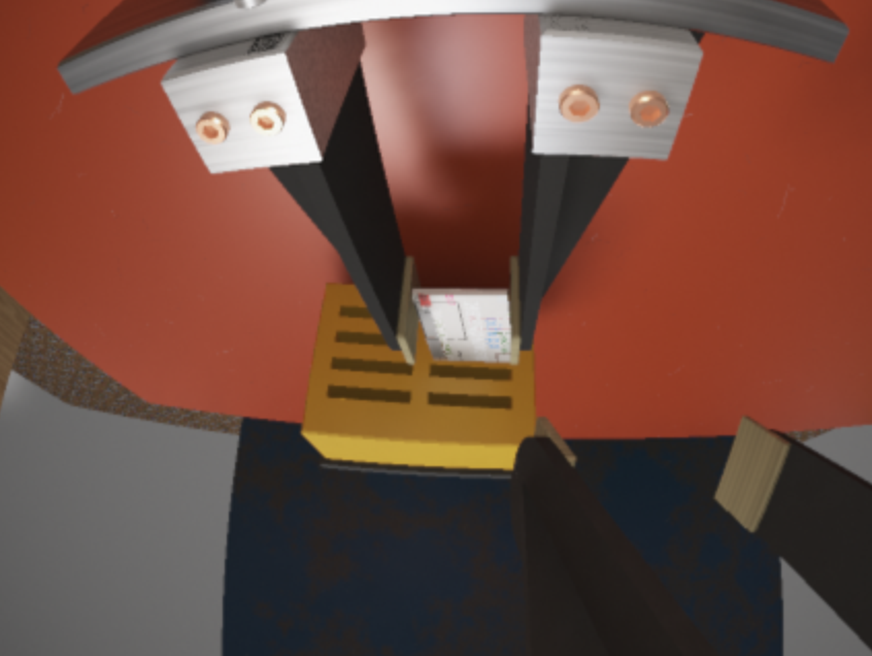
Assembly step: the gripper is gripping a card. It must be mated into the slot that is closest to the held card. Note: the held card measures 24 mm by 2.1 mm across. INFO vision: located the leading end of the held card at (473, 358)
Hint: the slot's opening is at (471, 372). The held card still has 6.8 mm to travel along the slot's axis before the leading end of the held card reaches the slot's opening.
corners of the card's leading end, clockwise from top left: (434, 354), (513, 356), (512, 362), (433, 360)
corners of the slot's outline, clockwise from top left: (429, 364), (512, 369), (512, 381), (429, 376)
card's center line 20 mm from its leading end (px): (464, 320)
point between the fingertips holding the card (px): (463, 325)
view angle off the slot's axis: 21.9°
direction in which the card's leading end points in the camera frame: [0.07, 0.57, 0.82]
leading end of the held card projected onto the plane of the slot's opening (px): (470, 366)
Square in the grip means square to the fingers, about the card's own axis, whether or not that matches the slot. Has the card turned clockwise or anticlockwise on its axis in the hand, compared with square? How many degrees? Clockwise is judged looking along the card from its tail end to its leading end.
4.0° clockwise
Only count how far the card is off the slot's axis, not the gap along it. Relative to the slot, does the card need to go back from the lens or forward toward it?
Forward toward the lens, 1.9 mm.
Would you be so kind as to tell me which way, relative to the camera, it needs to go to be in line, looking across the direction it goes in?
Toward the camera
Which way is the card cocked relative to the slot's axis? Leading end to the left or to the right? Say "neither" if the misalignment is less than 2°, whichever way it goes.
right
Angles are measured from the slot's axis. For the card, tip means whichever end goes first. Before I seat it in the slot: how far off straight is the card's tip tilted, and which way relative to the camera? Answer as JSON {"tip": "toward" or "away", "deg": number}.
{"tip": "toward", "deg": 4.8}
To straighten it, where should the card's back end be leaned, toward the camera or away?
It should be leaned toward the camera.
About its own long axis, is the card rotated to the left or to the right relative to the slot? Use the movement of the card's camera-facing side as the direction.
left
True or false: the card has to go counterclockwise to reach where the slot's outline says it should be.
True.
